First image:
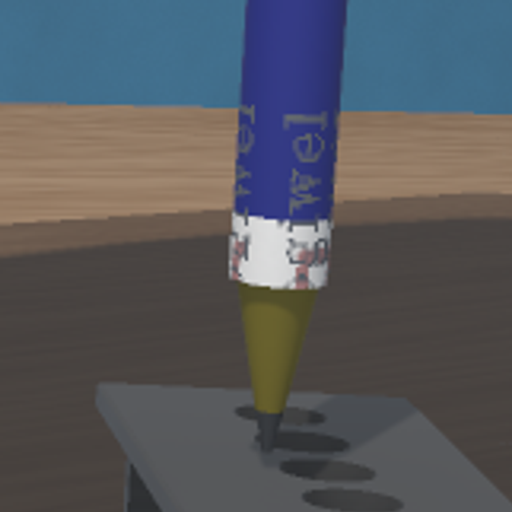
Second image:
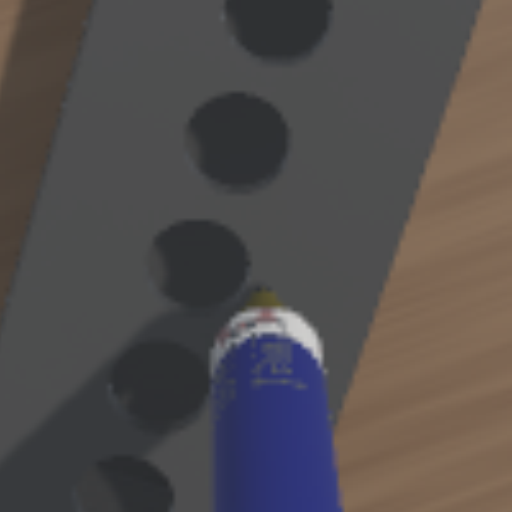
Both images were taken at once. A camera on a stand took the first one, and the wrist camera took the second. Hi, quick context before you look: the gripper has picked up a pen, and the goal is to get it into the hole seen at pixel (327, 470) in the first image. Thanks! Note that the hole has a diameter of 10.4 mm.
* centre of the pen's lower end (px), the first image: (266, 452)
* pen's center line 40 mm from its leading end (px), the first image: (293, 58)
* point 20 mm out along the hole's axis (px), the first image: (342, 277)
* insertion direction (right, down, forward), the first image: [-0.11, 0.95, 0.29]
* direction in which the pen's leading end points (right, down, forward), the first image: [-0.11, 0.94, 0.31]
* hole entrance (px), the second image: (197, 268)
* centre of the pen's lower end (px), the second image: (262, 288)
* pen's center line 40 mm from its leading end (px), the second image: (274, 460)
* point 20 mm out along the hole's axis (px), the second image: (193, 348)
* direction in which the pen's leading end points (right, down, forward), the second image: [-0.04, -0.29, 0.96]
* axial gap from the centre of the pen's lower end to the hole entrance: 2 mm
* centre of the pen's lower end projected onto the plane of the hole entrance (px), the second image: (262, 282)
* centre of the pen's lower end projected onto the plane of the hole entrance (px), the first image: (265, 468)
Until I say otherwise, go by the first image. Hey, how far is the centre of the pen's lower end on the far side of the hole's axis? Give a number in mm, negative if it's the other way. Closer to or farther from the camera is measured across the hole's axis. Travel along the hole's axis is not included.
-2
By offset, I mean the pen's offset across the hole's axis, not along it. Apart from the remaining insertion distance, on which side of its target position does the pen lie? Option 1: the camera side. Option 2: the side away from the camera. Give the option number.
1
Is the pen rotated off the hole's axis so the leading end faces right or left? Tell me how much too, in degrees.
0°
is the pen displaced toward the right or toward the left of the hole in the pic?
toward the left
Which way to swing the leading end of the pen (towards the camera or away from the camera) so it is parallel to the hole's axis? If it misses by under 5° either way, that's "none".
none
